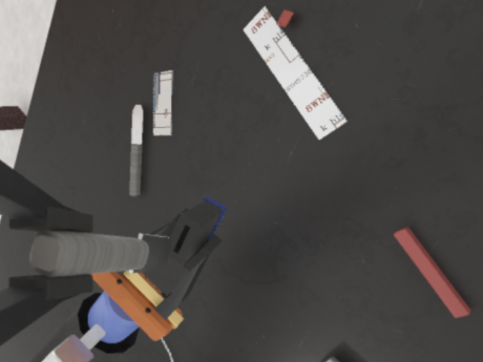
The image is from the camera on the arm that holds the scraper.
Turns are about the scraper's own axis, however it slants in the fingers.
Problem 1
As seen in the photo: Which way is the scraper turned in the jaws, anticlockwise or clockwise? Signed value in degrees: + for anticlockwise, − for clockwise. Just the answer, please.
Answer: -16
